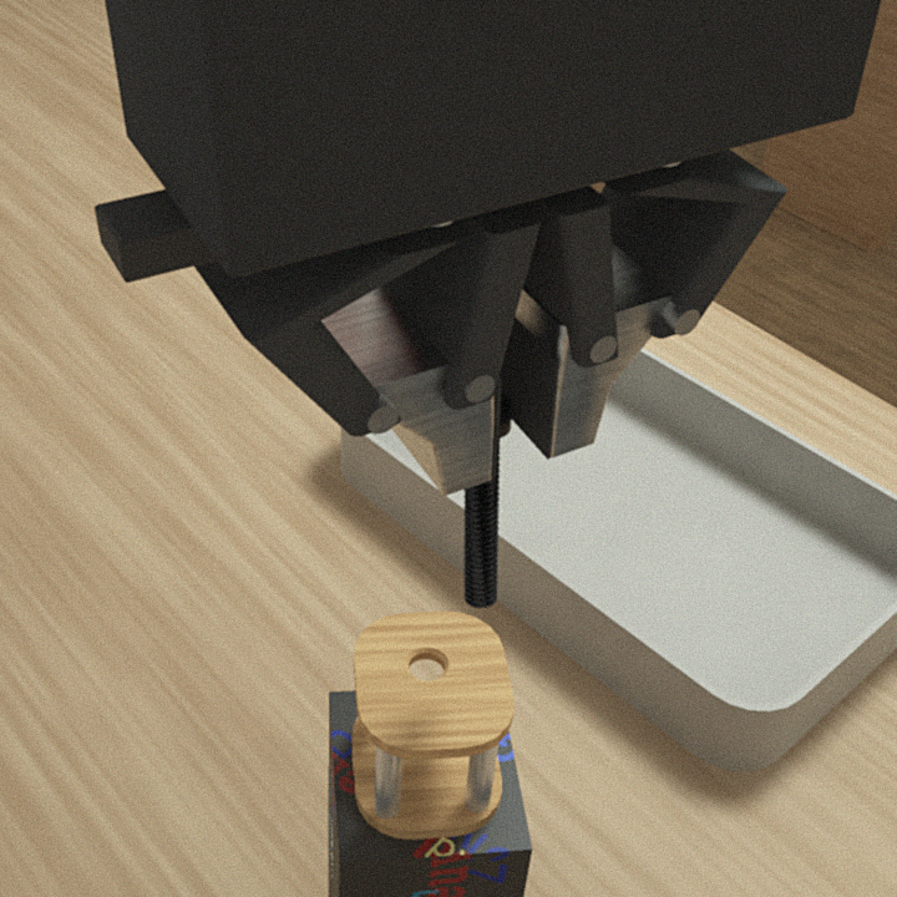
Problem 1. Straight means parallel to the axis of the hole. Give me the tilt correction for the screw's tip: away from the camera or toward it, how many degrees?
Away from the camera, 9.1°
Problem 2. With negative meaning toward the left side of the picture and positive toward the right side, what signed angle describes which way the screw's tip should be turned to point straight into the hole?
-4.4°
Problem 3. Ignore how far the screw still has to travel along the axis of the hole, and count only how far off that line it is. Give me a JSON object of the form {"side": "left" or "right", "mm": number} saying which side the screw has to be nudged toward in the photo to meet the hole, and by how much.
{"side": "left", "mm": 8.5}
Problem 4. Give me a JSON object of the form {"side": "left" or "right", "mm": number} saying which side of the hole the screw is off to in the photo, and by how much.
{"side": "right", "mm": 8.5}
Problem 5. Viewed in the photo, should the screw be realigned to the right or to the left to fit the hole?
Left
